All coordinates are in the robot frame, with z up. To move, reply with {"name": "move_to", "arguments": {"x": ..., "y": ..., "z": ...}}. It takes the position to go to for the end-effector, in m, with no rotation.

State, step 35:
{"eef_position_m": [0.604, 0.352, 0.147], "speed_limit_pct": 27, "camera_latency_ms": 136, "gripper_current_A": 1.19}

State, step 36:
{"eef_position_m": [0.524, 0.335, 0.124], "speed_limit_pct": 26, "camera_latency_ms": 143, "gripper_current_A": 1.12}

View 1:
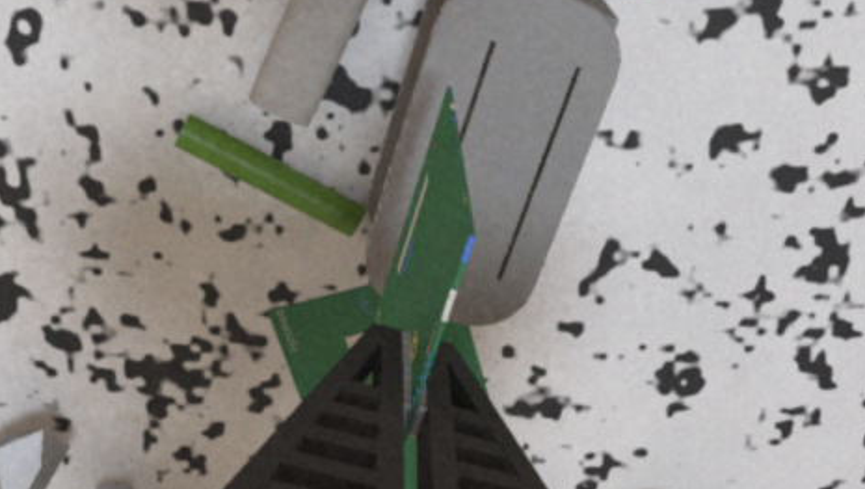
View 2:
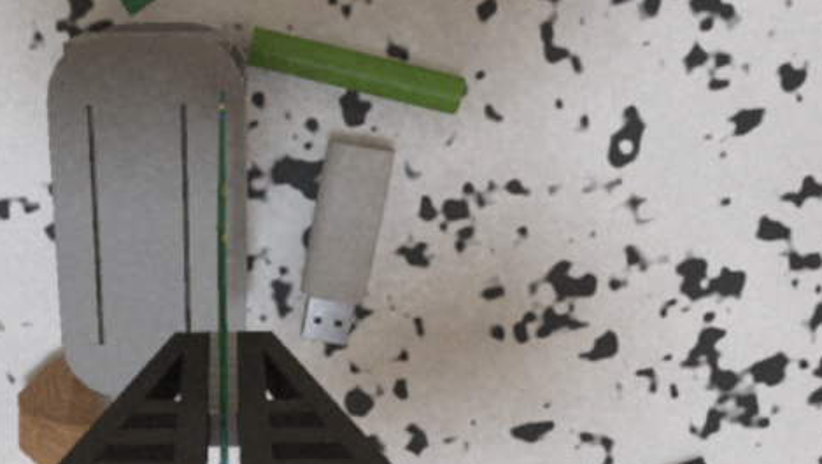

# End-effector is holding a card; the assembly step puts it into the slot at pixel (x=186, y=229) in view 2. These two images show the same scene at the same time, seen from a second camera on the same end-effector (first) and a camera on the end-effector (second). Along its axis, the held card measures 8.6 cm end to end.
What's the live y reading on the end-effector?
0.335
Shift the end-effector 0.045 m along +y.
{"name": "move_to", "arguments": {"x": 0.524, "y": 0.380, "z": 0.124}}
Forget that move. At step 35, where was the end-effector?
[0.604, 0.352, 0.147]
